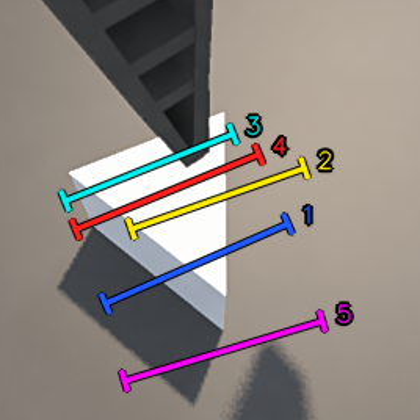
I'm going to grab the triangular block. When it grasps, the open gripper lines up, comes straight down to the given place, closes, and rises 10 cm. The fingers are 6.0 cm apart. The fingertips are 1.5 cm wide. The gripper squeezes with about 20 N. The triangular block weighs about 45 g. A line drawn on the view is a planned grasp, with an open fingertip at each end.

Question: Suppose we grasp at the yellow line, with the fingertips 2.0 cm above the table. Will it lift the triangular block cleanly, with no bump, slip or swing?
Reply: No
